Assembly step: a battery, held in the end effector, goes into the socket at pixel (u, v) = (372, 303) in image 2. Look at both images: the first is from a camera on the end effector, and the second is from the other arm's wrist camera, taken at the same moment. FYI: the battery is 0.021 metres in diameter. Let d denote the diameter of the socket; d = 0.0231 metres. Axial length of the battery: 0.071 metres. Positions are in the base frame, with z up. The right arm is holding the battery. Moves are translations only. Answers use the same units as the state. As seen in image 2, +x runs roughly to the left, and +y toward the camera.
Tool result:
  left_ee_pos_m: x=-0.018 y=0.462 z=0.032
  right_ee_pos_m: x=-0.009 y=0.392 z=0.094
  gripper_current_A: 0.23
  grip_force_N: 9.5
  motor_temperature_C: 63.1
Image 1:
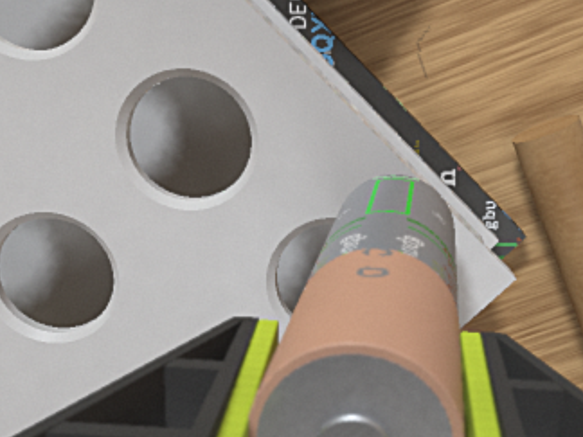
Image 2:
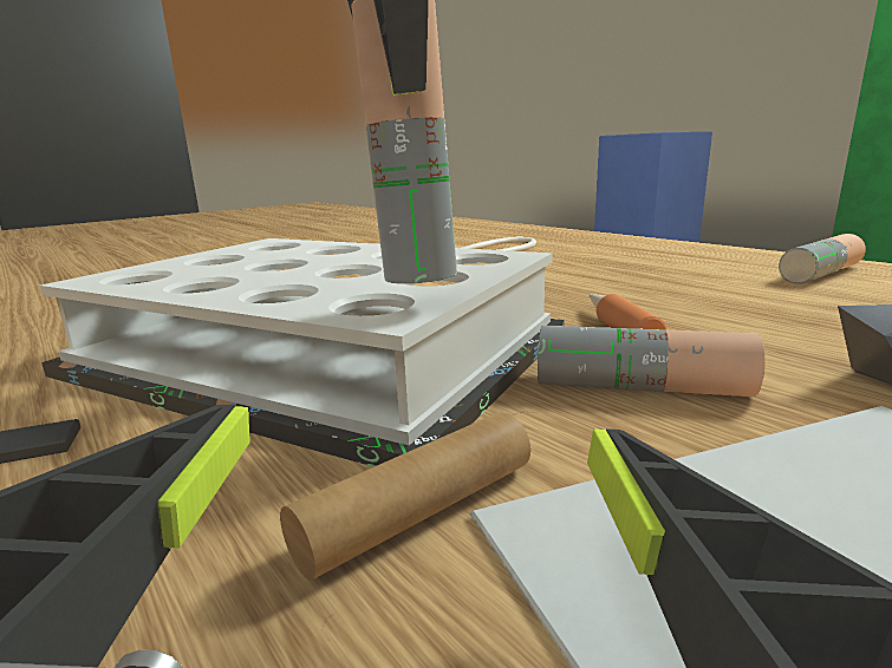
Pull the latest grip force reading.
9.5 N
